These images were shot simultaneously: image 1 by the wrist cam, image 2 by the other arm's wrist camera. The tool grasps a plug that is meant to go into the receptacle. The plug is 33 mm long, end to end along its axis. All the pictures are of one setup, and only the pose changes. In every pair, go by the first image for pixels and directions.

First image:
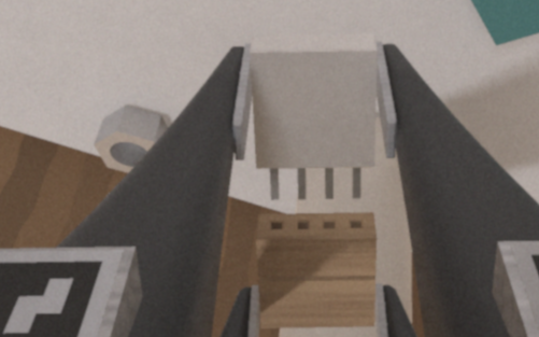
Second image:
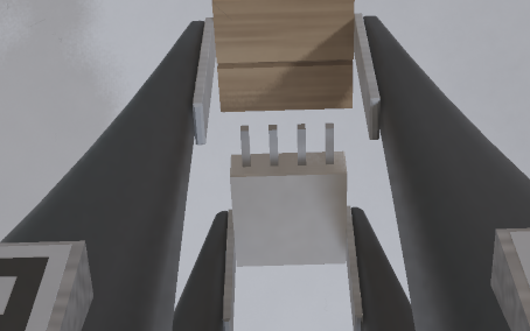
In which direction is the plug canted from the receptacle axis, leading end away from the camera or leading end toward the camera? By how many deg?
0°
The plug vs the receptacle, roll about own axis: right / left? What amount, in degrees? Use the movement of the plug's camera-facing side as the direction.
0°
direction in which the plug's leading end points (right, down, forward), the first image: [0.01, 0.90, 0.43]
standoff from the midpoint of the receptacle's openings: 6.5 mm

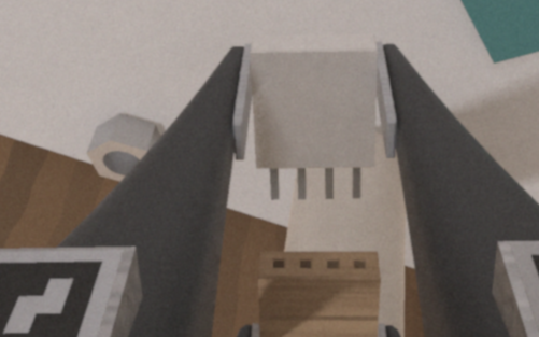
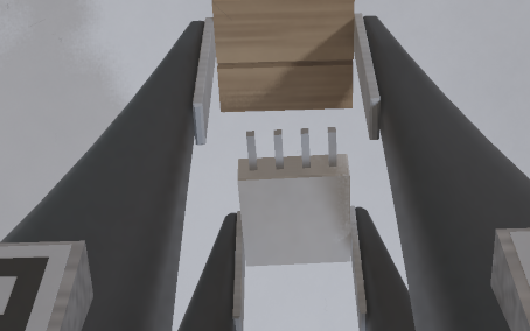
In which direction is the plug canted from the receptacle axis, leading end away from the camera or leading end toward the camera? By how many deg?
0°
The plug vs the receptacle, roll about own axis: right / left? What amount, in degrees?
0°
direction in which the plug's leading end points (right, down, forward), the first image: [0.01, 0.90, 0.43]
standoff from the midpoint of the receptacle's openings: 11.7 mm

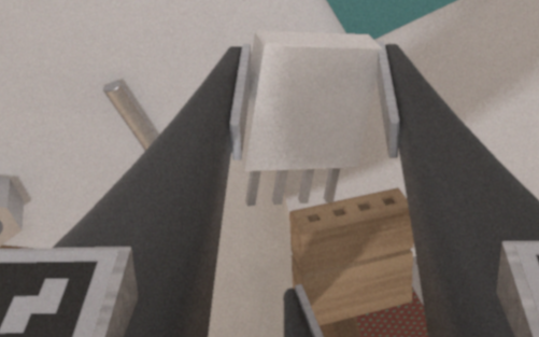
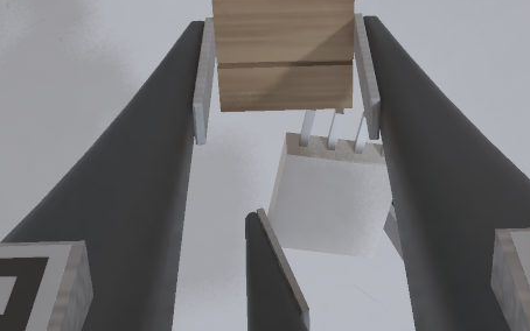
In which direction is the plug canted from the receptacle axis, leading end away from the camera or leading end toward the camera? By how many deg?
3° toward
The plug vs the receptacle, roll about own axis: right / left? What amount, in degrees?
0°
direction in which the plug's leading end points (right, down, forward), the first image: [-0.16, 0.93, 0.34]
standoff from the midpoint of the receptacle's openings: 4.1 mm
